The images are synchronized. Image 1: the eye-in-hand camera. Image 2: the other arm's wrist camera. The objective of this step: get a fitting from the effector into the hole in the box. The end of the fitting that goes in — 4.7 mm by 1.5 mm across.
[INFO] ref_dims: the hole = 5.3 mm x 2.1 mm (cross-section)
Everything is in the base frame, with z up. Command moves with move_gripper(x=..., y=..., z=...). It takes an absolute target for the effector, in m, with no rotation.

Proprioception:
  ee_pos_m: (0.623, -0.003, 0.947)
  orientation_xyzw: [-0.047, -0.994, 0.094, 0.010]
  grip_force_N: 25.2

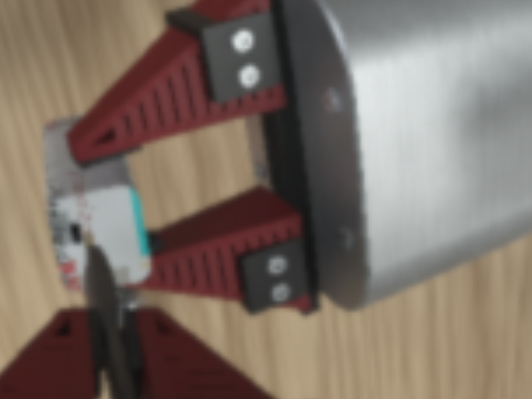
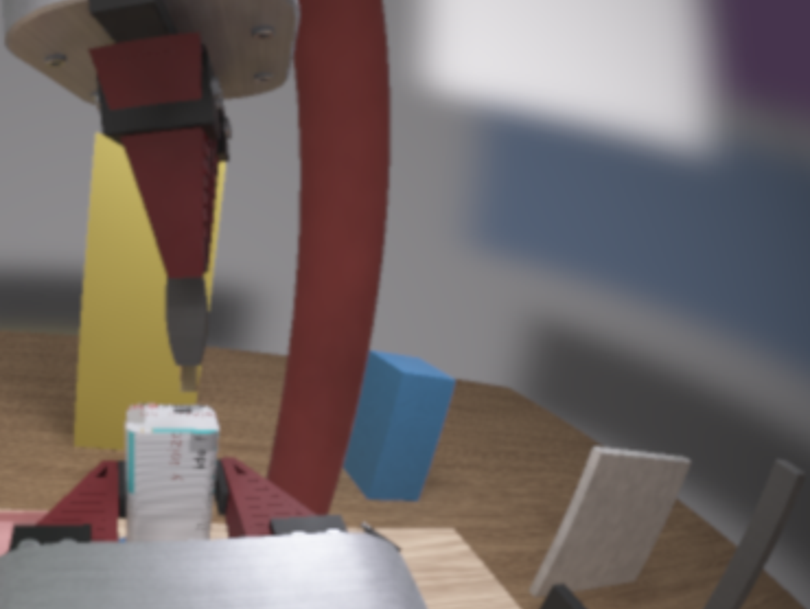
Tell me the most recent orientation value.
[-0.047, -0.994, 0.094, 0.010]
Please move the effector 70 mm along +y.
move_gripper(x=0.623, y=0.067, z=0.947)
